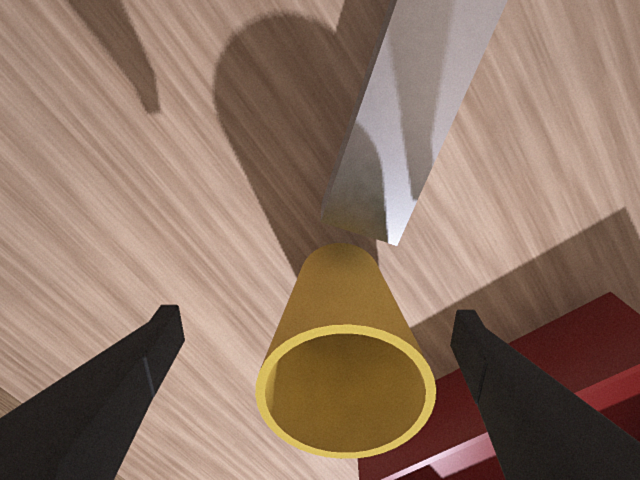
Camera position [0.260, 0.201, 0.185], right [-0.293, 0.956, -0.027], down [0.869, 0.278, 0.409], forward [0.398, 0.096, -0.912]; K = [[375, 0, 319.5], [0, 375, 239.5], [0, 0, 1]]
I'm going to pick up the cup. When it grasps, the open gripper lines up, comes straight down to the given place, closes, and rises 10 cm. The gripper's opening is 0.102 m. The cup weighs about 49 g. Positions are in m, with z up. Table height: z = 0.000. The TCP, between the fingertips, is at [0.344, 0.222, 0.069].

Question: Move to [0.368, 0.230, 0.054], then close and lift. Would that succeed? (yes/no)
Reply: yes

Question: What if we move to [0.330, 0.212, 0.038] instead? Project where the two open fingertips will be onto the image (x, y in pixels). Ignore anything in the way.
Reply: [189, 248] and [424, 251]

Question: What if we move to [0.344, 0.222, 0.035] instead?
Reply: [209, 277] and [430, 281]

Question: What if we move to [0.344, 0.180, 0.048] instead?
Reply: [101, 266] and [343, 270]

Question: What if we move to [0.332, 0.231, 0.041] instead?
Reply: [228, 267] and [463, 270]

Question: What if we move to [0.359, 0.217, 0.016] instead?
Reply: [204, 279] and [399, 282]

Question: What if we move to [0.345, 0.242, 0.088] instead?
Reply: [219, 373] and [522, 380]
